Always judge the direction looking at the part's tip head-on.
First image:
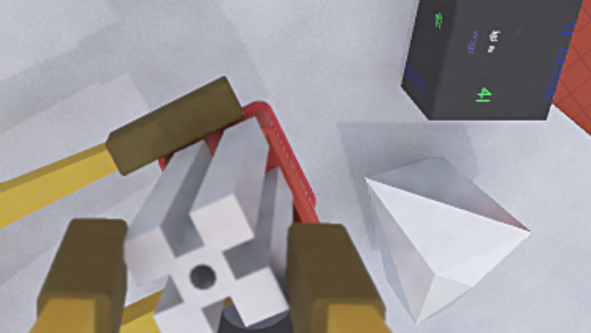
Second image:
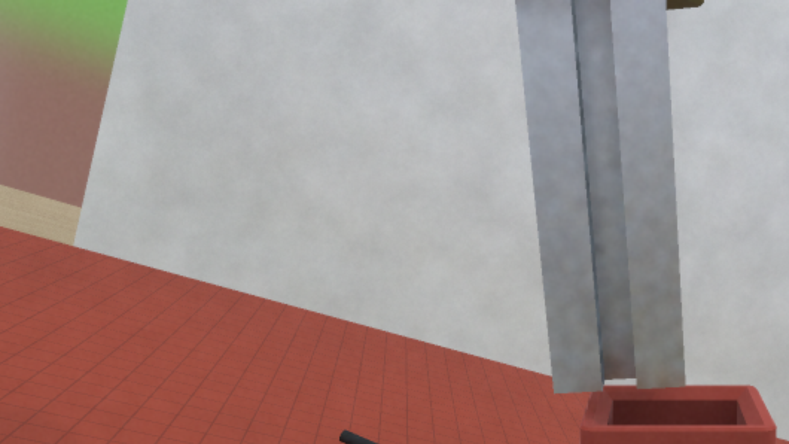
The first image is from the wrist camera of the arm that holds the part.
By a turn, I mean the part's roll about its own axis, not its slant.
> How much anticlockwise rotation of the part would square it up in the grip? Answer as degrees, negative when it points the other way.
27
